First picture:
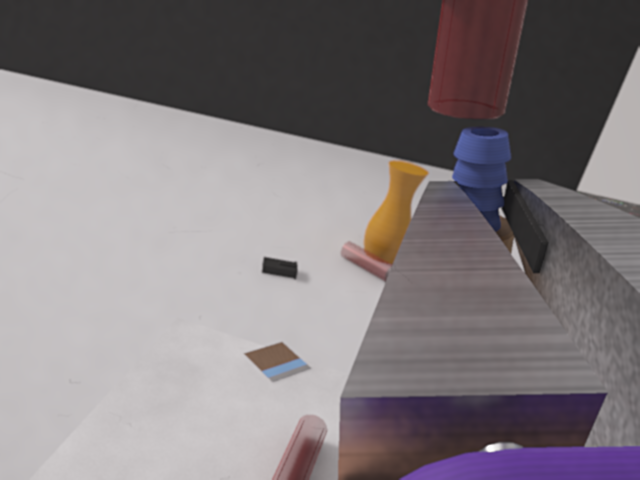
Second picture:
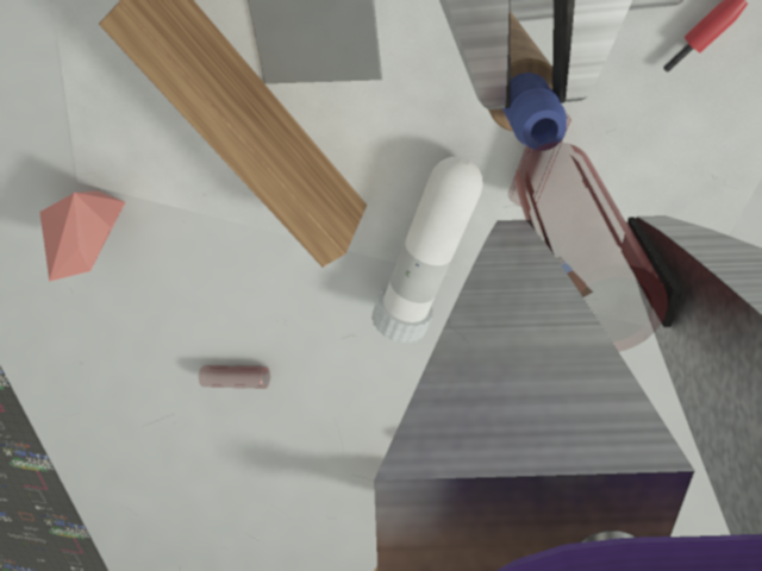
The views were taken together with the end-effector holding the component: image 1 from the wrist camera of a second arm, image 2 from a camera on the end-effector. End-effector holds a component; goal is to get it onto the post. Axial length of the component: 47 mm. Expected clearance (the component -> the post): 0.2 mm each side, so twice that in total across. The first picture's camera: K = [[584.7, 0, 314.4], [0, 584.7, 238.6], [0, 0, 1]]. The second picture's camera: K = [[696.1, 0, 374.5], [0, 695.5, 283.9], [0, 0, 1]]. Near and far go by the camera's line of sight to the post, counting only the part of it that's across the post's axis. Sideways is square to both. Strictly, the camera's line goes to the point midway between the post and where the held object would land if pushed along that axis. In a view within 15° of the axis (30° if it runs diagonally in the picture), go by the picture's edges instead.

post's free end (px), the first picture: [484, 132]
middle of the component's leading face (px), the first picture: [465, 108]
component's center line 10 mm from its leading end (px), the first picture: [474, 58]
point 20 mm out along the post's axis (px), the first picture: [498, 22]
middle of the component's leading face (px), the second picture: [553, 178]
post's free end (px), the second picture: [544, 131]
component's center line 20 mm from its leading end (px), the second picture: [573, 224]
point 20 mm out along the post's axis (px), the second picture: [570, 175]
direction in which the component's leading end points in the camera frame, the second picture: [0.04, -0.53, 0.85]
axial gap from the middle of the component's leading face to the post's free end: 2.4 mm
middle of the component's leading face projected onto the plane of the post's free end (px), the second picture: [551, 173]
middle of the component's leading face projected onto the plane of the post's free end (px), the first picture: [464, 120]
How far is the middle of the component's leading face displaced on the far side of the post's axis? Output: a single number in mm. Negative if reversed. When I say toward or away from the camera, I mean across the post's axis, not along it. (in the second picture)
8.8
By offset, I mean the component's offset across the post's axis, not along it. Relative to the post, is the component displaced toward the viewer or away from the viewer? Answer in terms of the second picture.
Away from the viewer
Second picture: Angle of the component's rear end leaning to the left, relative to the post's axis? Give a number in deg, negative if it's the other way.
2
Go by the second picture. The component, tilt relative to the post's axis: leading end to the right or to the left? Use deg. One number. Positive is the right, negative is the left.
2
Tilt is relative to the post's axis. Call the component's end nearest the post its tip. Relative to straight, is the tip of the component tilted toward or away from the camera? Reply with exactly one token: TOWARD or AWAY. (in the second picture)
AWAY
